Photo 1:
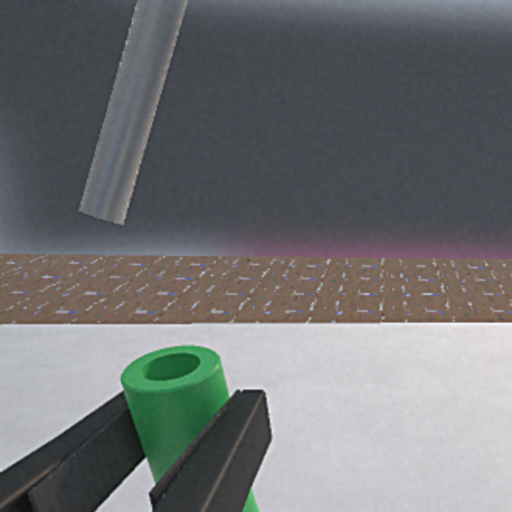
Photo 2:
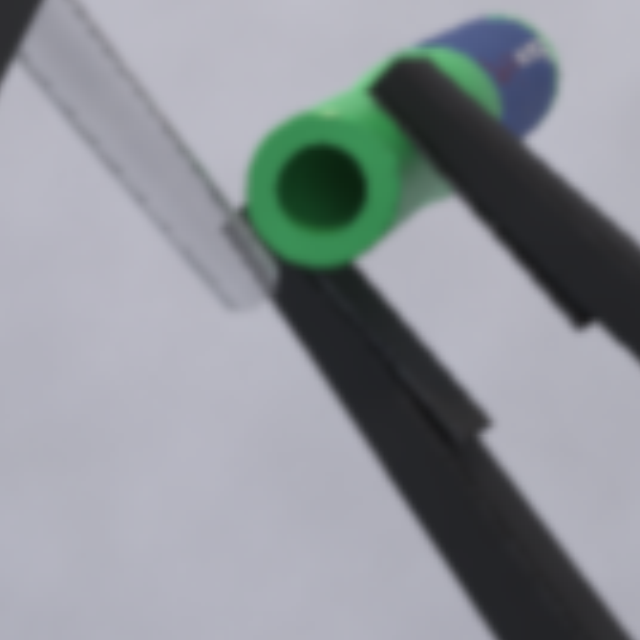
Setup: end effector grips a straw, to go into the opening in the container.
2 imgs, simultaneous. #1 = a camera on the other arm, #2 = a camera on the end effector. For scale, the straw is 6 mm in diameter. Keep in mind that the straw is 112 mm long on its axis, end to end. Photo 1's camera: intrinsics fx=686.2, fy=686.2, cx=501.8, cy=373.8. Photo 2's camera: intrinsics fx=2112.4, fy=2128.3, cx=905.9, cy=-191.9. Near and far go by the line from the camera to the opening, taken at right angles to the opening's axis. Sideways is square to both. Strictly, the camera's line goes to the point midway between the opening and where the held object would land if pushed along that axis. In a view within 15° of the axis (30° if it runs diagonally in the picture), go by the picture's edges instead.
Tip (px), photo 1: [101, 217]
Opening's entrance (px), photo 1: [171, 366]
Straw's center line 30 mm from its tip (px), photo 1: [156, 22]
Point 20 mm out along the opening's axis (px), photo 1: [140, 260]
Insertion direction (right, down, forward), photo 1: [0.00, 0.86, 0.51]
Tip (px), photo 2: [245, 281]
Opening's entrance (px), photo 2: [321, 189]
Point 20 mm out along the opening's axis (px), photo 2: [267, 223]
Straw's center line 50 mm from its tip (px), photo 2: [66, 53]
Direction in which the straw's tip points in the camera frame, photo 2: [-0.01, 0.52, 0.85]
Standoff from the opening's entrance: 28.2 mm
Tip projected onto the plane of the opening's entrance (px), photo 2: [324, 225]
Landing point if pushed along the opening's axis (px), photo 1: [150, 375]
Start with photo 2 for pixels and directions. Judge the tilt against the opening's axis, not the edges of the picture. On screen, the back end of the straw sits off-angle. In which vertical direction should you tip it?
Down
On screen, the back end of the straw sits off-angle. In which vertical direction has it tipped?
Up
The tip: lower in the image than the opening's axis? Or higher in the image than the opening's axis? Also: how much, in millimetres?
Lower, 3.8 mm
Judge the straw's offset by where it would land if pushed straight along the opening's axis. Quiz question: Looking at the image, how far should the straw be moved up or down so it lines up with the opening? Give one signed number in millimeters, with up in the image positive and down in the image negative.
+3.8 mm
